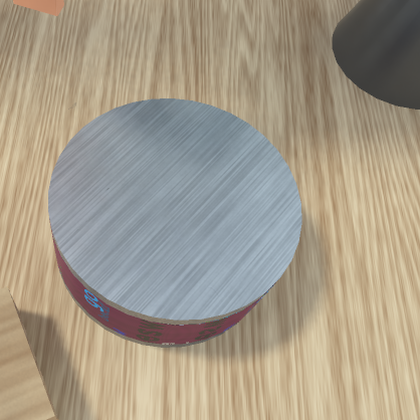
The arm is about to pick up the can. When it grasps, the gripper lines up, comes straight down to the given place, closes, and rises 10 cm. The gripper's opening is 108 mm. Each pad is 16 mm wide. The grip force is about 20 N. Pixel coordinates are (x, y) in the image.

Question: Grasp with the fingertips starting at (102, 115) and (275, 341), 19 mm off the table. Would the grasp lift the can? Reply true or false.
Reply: true
